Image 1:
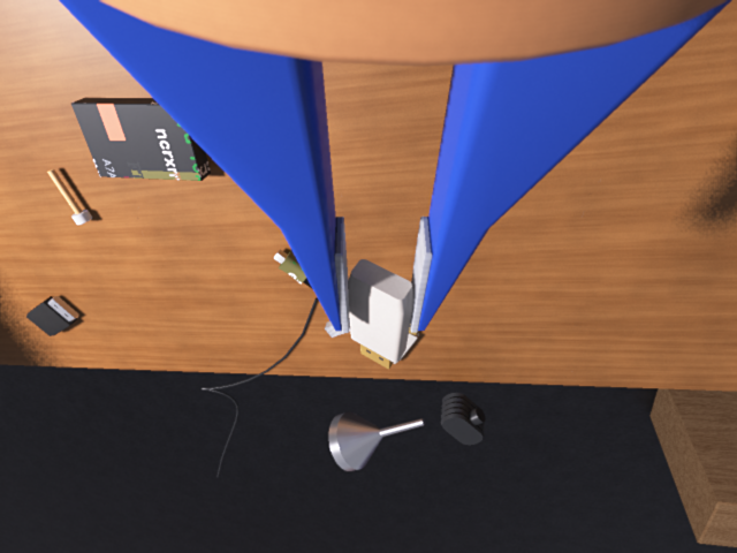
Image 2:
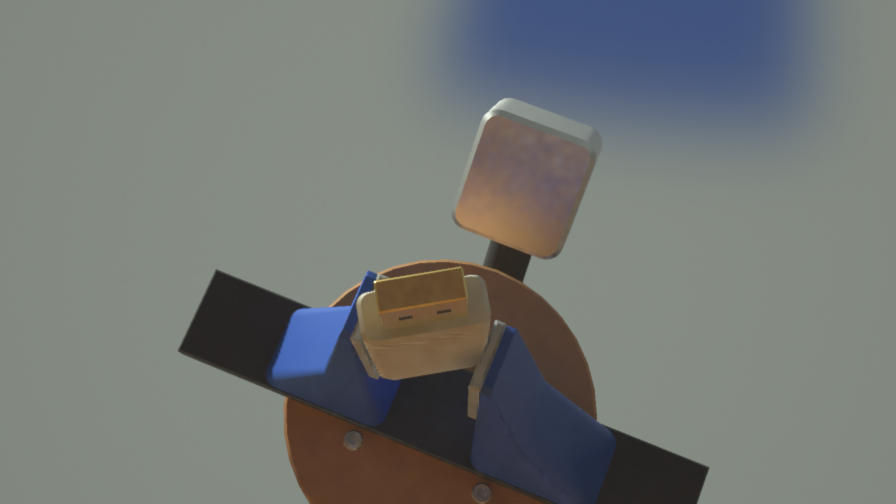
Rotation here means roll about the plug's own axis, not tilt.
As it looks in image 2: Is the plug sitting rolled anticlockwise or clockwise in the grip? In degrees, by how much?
anticlockwise, 32°

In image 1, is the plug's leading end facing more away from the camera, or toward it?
away

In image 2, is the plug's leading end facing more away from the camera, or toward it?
toward
